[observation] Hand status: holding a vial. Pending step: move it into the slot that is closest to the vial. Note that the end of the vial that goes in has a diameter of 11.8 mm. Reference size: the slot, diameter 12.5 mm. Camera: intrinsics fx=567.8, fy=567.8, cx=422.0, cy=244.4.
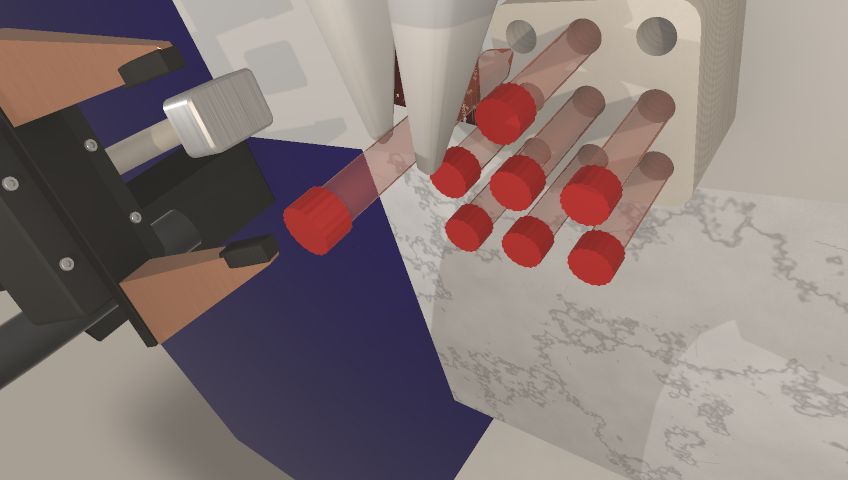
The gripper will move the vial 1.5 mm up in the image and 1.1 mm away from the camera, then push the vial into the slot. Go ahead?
Yes. It's already straight, so go ahead.
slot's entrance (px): [520, 37]
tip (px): [509, 52]
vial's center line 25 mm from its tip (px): [471, 85]
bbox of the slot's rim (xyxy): [505, 19, 536, 53]
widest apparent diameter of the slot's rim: 35 px
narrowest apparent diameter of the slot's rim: 29 px
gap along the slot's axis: 11.3 mm
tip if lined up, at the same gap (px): [505, 50]
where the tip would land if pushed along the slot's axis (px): [525, 38]
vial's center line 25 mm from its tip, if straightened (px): [471, 85]
